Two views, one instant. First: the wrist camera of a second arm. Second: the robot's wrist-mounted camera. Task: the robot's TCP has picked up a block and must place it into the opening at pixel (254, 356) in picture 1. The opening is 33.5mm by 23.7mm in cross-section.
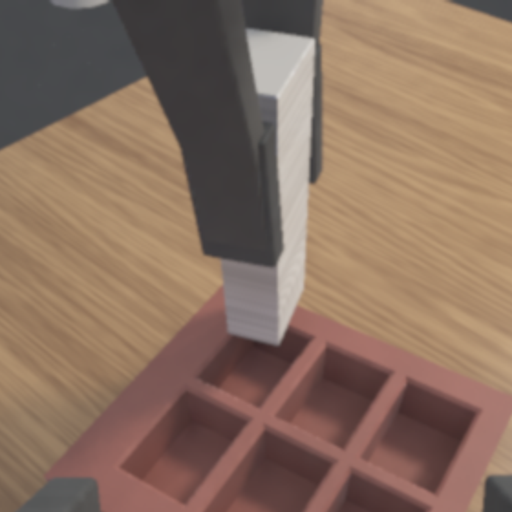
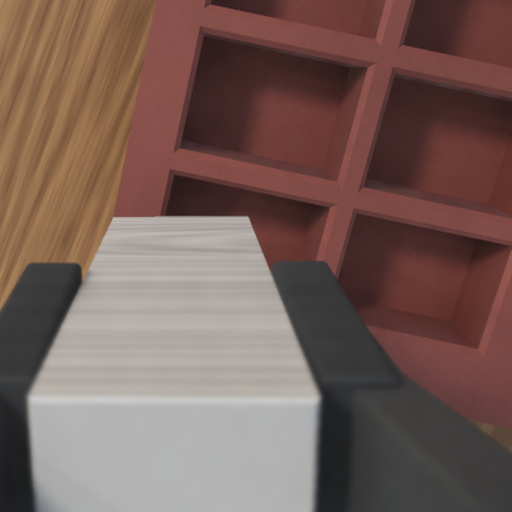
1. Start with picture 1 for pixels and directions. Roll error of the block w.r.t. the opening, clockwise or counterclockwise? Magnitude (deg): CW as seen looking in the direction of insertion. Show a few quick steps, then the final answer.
Across its leading end, its midline runs from (243, 305) to (290, 316)
Matched to the opening, that would run from (246, 301) to (288, 320)
So it's rolled about 13° counterclockwise
Answer: 13° counterclockwise

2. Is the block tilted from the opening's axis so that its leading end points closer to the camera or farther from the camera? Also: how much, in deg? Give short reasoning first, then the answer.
If it were straight, the block would be seen about 45° from end-on
It's seen about 45° from end-on
Its rear end leans 45 - 45 = 0°
Answer: 0°

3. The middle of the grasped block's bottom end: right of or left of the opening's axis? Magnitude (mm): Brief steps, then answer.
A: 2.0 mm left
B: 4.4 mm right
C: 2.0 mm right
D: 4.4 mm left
Leading end at (266, 310), opening at (254, 356)
Gap along the axis ≈ 8.9 mm
Pushed straight in, it lands at (267, 330)
Its miss has a component of 13.1 px right
Scale that way ≈ 3.0 px/mm
Offset = 13.1 / 3.0 = 4.4 mm
Answer: B

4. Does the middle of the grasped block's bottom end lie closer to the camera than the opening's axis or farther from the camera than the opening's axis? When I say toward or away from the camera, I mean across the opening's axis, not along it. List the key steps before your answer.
Picture 1: leading end at (266, 310), opening at (254, 356)
Picture 2: leading end at (180, 256), opening at (239, 245)
Let g be the gap along the axis, d the offset away from picture 1's camera, and s the offset to the right in picture 1
s ≈ 4.4 mm
In picture 1 it looks 14.5 mm out along the axis: 0.66 g + 0.75 d - 0.01 s = 14.5
In picture 2 it looks -12.0 mm across the axis (right is positive): -0.99 d - 0.12 s = -12.0
Solving: g = 8.9 mm, d = 11.6 mm
Answer: farther

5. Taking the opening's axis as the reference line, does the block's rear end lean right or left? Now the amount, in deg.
0°
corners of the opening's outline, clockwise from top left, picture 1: (251, 311), (311, 337), (258, 406), (195, 375)
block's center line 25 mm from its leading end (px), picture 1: (265, 249)
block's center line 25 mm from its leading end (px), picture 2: (179, 298)
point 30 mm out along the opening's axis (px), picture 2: (250, 290)
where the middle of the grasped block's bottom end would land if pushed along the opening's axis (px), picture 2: (181, 245)

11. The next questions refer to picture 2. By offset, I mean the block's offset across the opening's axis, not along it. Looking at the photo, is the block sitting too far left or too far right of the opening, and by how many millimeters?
Too far left, 12.3 mm

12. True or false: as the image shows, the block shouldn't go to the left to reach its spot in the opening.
True
